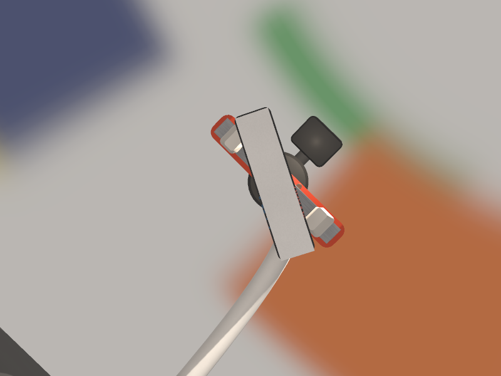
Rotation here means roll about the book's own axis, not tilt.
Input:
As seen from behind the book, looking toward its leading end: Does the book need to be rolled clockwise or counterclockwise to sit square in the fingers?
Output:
clockwise

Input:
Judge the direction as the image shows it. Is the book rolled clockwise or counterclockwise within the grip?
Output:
clockwise

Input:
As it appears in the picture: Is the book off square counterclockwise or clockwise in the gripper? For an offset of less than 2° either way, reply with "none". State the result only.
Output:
clockwise

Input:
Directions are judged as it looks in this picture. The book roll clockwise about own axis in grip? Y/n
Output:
yes
